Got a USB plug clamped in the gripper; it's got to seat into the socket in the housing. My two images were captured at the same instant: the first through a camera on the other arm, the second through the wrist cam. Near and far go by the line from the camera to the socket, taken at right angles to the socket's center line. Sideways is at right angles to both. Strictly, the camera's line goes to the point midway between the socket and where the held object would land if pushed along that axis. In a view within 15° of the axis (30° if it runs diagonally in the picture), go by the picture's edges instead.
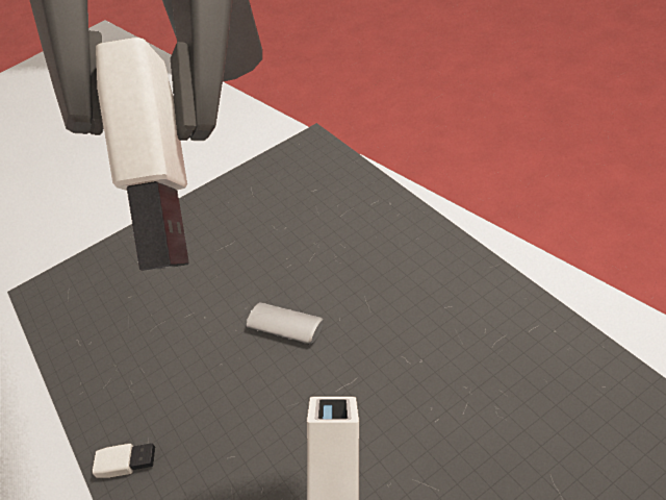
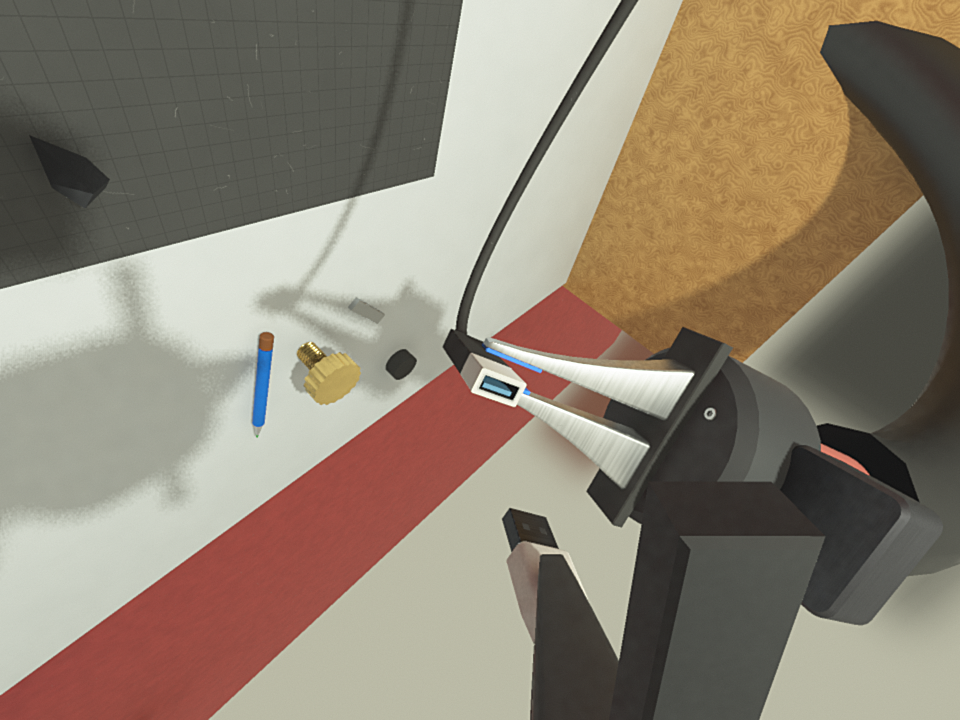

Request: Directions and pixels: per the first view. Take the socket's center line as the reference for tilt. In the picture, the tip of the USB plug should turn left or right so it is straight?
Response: left
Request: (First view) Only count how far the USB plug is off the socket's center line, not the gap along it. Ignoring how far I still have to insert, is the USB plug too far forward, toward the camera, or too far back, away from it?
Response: It's too far forward.
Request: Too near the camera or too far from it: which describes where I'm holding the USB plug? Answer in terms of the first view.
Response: Too near the camera.
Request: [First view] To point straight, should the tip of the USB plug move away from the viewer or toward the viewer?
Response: away
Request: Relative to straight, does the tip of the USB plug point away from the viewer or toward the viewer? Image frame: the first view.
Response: toward
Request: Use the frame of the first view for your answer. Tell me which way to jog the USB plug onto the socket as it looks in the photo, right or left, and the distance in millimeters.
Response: Right, 25.9 millimeters
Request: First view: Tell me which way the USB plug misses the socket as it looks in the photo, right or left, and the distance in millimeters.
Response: Left, 25.9 millimeters
